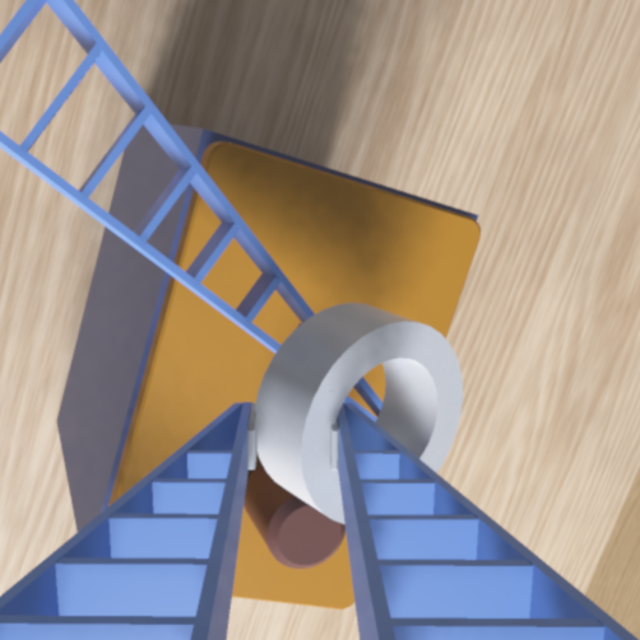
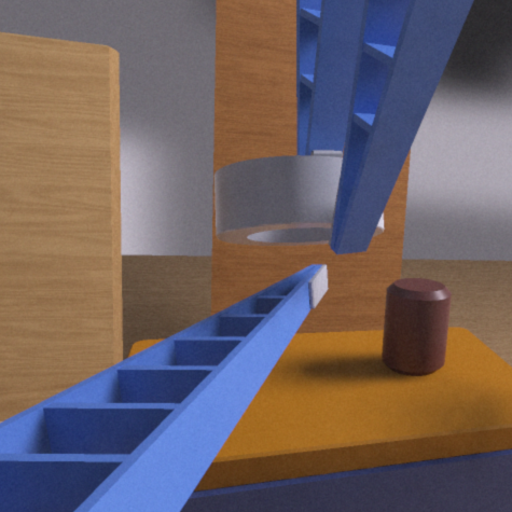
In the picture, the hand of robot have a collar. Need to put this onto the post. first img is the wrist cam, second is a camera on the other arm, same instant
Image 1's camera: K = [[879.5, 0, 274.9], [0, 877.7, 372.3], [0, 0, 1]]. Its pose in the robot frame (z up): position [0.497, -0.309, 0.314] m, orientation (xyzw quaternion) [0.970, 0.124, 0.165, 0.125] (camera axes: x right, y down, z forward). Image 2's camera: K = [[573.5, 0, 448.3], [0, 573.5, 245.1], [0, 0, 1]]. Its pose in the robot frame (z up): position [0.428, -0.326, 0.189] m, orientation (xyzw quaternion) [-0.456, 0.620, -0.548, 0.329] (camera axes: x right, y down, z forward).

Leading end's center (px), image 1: (336, 400)
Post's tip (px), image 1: (310, 535)
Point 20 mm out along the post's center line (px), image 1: (341, 579)
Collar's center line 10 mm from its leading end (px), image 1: (370, 417)
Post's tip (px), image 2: (419, 284)
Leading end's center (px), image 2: (303, 235)
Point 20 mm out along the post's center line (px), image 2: (425, 216)
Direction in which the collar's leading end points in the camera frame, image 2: [0.07, 0.99, -0.10]
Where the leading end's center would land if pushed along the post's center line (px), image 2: (300, 298)
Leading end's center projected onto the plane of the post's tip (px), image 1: (309, 377)
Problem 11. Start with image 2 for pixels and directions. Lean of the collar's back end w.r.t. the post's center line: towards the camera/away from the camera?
Away
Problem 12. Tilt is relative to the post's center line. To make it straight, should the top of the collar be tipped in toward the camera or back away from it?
It should be tipped 17.7 degrees in toward the camera.
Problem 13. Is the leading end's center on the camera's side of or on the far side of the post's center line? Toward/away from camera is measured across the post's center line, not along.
Camera's side
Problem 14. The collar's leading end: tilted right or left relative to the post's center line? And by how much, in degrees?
7.2° right
